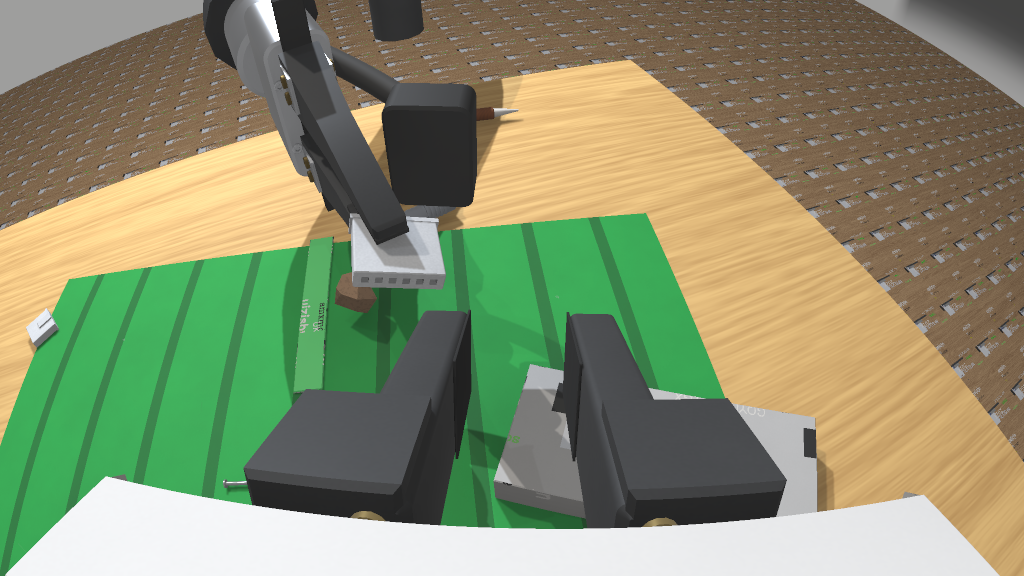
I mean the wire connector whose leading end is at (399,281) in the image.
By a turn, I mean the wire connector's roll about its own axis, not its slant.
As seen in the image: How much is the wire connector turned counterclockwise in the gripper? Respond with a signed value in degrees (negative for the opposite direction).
-16

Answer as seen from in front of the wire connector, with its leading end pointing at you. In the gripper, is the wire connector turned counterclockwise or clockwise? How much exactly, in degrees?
Clockwise, 16 degrees

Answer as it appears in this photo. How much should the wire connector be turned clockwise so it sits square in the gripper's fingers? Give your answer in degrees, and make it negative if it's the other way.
-16

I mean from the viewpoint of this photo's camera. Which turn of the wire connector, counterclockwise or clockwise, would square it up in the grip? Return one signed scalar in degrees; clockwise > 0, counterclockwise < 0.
-16
